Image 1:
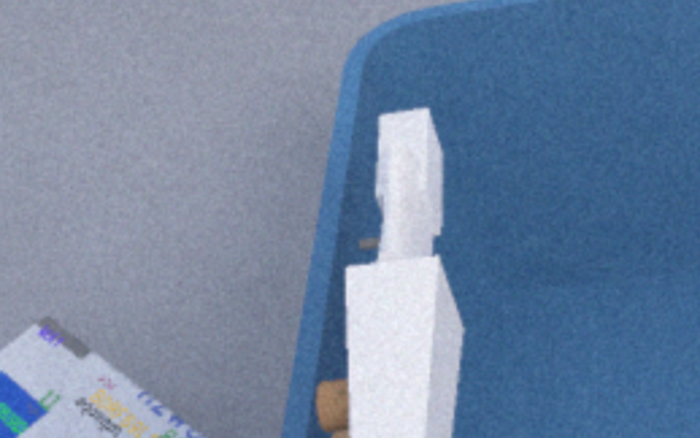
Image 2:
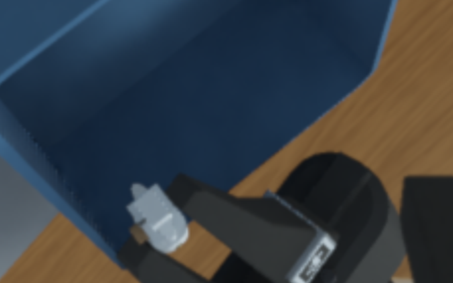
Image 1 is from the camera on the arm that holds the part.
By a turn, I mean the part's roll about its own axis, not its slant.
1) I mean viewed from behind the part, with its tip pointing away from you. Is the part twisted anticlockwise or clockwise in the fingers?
anticlockwise
